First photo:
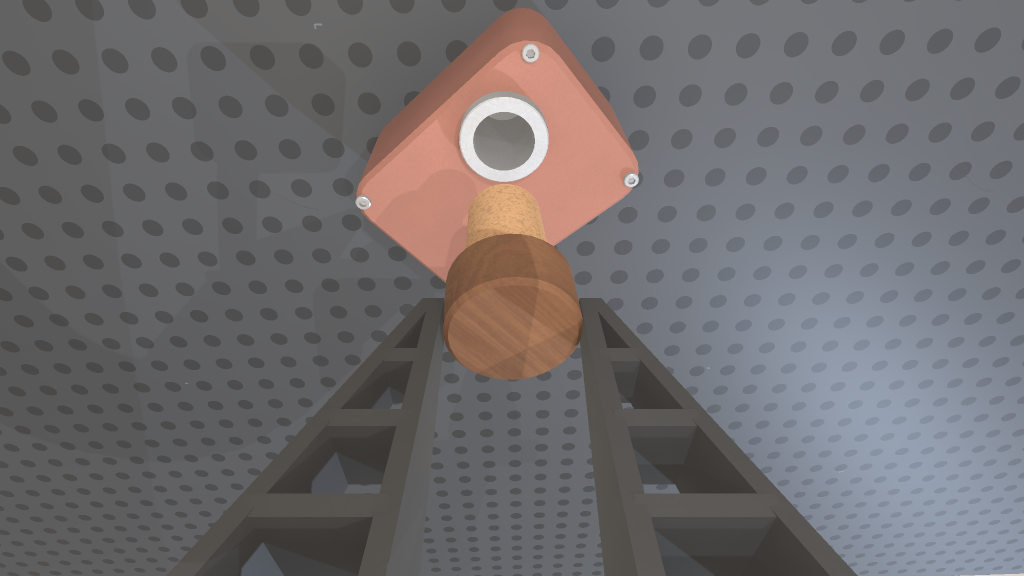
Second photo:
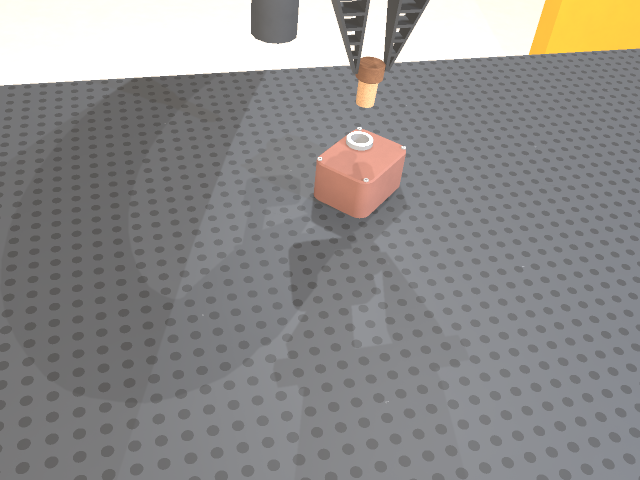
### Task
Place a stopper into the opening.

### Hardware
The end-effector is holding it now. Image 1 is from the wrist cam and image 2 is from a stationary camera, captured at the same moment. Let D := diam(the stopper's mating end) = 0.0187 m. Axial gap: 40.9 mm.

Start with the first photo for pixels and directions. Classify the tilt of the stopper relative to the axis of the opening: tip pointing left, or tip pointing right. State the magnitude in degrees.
2° left
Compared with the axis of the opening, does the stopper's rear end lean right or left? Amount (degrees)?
2° right
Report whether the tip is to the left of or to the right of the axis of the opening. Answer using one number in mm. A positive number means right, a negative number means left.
-0.6
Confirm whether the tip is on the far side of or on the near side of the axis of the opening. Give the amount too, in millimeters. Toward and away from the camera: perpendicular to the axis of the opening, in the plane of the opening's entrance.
1.2 mm to the far side
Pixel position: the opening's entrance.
(504, 142)
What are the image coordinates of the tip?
(504, 216)
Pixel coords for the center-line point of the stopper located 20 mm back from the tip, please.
(507, 264)
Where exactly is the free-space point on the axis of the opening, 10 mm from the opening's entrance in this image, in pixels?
(504, 156)
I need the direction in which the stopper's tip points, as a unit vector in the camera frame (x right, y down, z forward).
[-0.05, -0.63, 0.77]
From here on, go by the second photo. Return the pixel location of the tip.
(364, 103)
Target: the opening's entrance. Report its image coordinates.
(359, 138)
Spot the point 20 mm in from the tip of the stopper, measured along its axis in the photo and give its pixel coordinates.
(368, 84)
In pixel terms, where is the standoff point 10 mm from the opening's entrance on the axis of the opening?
(361, 130)
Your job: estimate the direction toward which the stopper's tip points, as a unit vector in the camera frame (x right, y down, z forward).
[-0.11, 0.75, 0.65]
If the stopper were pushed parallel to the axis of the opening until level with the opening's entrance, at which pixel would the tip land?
(359, 139)
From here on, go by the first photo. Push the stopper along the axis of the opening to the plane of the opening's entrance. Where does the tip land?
(502, 145)
